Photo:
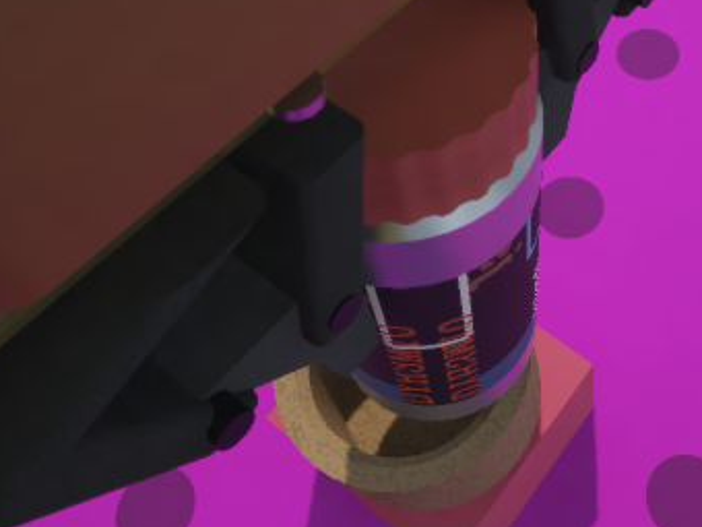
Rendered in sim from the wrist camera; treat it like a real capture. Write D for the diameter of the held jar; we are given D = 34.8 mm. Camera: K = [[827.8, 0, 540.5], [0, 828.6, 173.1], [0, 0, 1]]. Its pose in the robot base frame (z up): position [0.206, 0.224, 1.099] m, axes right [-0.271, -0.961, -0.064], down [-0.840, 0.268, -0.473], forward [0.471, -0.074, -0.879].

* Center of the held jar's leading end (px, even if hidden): (440, 329)
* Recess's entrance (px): (402, 354)
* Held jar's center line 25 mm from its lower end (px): (427, 263)
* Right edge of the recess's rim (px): (498, 352)
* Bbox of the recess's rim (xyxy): [306, 263, 498, 455]
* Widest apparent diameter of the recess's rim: 202 px
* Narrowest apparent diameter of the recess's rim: 182 px
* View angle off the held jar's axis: 24°
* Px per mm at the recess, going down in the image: 5.4
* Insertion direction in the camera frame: [0.06, 0.47, 0.88]
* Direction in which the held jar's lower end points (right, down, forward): [-0.02, 0.57, 0.82]
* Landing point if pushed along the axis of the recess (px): (443, 335)
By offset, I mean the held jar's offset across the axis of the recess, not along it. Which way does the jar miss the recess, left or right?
right
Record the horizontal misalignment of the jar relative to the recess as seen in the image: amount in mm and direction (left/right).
7.5 mm right
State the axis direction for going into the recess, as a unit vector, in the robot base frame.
[0.00, 0.00, -1.00]
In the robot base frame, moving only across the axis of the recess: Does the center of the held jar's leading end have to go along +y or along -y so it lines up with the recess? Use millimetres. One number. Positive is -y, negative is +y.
-8.2
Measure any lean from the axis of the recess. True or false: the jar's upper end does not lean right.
false
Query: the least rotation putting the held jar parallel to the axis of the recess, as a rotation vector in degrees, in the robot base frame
[-6, -5, 0]
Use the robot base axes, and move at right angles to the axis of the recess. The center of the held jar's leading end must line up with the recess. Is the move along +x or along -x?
-x
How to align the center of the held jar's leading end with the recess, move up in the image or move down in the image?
Down
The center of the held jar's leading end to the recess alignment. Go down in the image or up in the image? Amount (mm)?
3.4 mm down
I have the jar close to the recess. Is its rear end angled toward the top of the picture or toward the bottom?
Top
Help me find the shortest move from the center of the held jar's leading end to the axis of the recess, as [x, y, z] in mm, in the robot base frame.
[-1.2, 8.2, 0.0]
